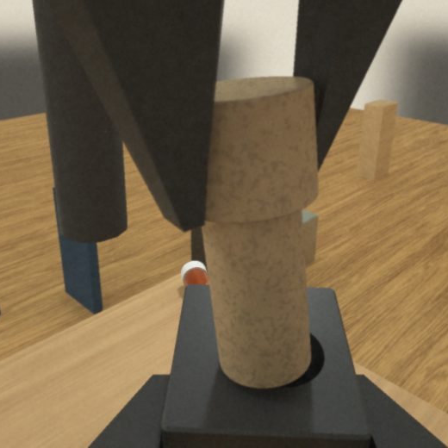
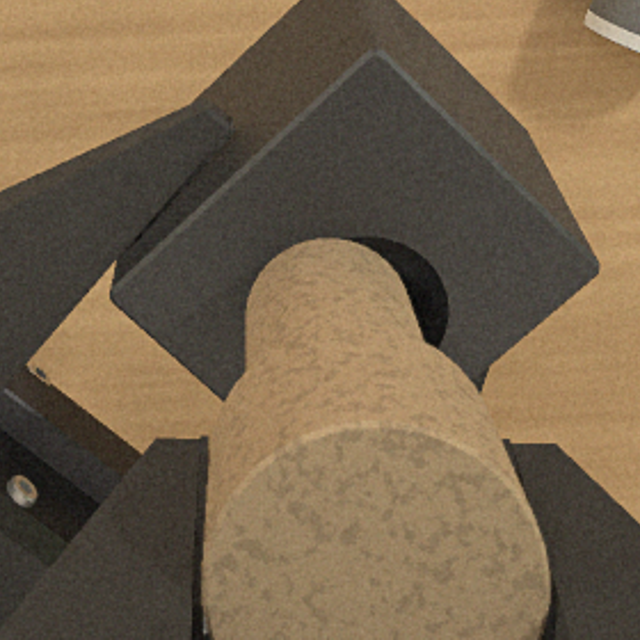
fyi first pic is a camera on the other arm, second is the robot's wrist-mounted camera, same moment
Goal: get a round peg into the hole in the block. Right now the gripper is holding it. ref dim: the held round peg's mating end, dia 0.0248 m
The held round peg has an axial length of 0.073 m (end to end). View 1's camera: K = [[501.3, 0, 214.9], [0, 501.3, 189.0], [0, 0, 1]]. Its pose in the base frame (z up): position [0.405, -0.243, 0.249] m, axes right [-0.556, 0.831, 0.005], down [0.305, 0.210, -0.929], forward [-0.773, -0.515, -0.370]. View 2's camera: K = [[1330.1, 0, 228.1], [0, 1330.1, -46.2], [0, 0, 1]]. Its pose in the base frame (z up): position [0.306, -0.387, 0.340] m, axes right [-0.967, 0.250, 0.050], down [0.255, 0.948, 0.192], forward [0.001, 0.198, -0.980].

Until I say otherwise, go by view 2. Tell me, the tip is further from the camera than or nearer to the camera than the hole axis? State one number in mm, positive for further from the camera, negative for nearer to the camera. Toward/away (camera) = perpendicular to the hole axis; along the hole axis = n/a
-1.0

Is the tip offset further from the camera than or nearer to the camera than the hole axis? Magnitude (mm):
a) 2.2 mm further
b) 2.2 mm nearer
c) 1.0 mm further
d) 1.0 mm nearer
d

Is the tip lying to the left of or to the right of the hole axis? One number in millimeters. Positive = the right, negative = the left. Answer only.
-5.6

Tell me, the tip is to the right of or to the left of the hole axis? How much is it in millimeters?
5.6 mm left

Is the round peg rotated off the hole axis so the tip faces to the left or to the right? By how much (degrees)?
1.5 deg left

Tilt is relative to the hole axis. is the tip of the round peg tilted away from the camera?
yes

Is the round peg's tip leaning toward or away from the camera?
It's leaning away from the camera.
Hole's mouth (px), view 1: (278, 351)
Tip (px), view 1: (264, 355)
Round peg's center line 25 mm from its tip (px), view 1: (256, 274)
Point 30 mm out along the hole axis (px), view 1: (284, 263)
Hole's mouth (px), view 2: (364, 313)
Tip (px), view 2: (328, 319)
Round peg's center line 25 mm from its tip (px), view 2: (340, 387)
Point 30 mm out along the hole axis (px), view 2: (384, 430)
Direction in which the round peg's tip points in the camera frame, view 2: [0.01, -0.08, 1.00]
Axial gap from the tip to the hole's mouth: 2.2 mm
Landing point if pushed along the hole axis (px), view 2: (327, 312)
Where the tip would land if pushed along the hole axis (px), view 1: (264, 361)

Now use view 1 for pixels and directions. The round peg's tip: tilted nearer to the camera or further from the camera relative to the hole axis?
Nearer

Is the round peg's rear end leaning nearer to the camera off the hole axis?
No

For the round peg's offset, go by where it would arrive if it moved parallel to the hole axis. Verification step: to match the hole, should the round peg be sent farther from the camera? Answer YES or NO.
YES
